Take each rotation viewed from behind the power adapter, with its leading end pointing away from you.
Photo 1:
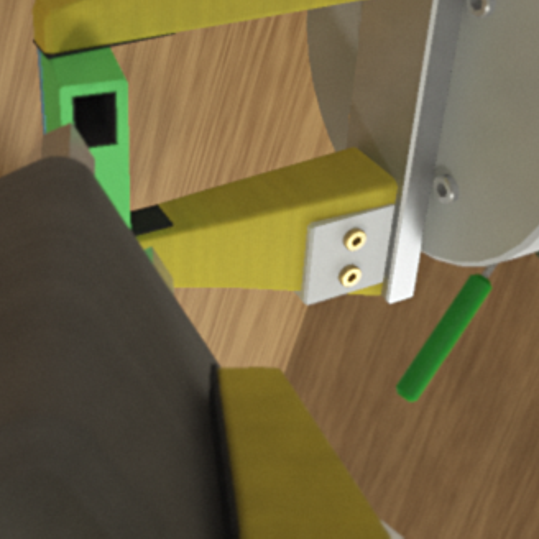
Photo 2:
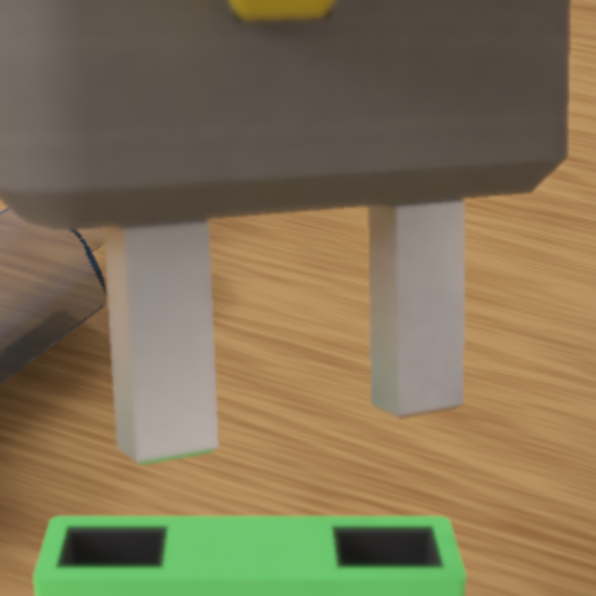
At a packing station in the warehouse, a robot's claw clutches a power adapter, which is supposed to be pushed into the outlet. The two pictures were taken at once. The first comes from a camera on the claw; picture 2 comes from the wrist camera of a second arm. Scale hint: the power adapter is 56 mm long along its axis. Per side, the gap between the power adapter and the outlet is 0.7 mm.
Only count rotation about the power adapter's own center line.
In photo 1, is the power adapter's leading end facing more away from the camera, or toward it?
away
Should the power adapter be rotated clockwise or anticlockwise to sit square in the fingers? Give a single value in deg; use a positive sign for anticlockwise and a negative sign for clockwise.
-27
